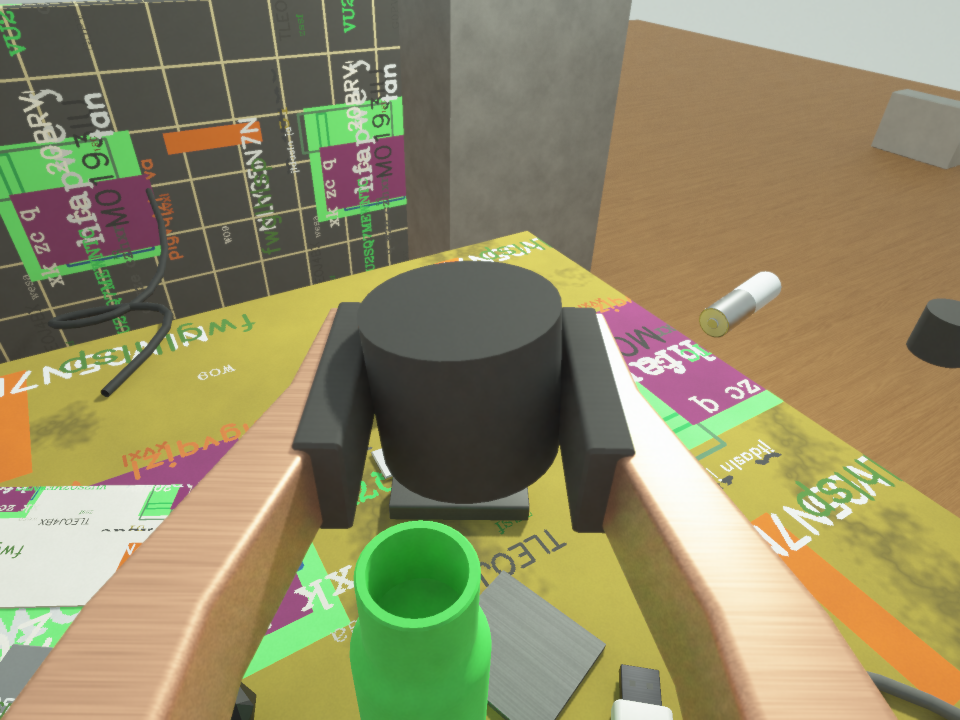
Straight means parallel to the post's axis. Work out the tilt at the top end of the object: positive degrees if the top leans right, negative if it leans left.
-5°
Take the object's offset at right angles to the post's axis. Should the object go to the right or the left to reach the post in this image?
The left
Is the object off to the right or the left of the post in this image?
The right
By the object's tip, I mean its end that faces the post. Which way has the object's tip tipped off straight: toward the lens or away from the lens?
Toward the lens, by 3°.
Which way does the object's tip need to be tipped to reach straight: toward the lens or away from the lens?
Away from the lens, by 3°.
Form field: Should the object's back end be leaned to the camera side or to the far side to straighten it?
The back end should be leaned 3° to the camera side.
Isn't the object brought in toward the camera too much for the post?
No
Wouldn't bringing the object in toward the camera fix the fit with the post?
Yes
